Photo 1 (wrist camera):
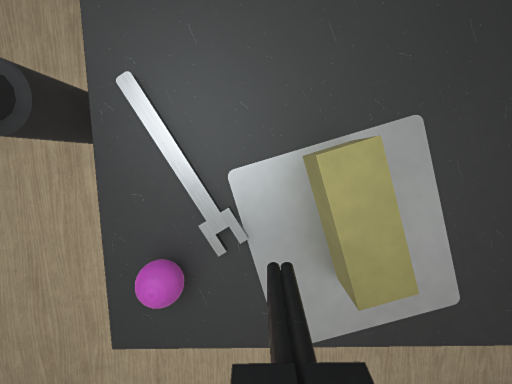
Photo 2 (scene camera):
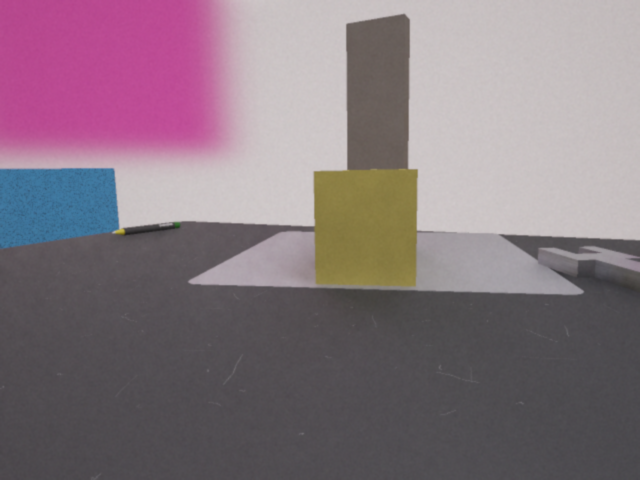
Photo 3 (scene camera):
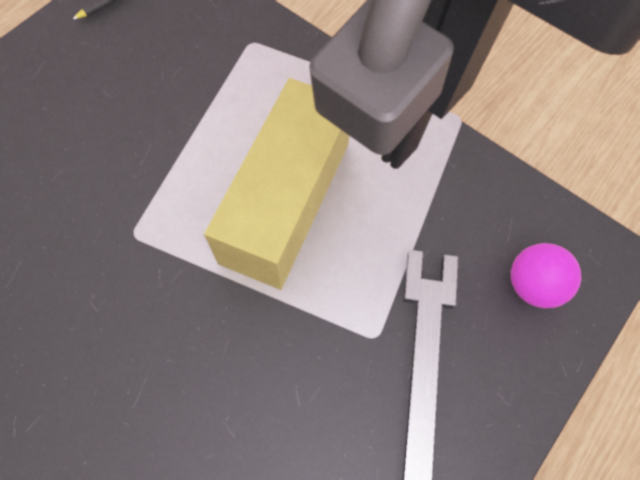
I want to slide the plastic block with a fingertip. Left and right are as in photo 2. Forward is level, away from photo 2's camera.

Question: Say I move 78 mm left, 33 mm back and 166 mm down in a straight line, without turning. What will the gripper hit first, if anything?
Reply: The plastic block
